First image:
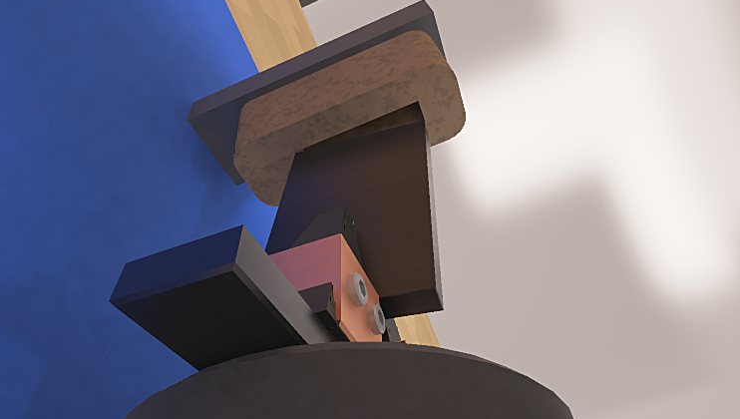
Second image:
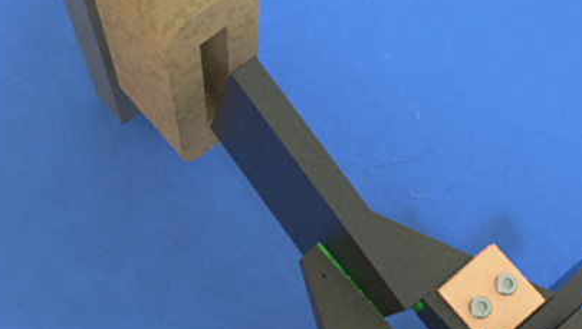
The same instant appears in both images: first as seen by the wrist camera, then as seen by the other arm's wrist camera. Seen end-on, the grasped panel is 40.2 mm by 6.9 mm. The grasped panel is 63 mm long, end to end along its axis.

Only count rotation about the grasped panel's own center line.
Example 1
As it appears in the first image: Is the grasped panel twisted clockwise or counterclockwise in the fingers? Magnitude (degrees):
Clockwise, 3°
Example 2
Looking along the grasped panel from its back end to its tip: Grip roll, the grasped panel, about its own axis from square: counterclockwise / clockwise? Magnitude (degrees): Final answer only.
Clockwise, 3°
